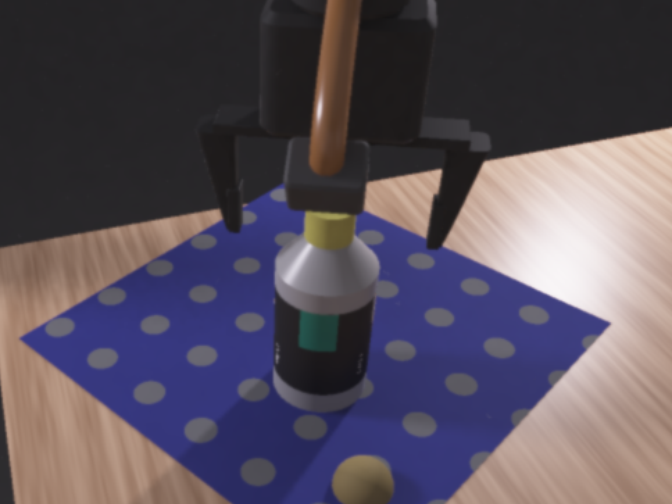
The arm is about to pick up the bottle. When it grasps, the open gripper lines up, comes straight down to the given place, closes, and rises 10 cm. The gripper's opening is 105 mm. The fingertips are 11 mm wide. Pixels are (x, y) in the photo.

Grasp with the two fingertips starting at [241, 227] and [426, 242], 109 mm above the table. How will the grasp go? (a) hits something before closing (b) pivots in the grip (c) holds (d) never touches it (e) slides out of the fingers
c
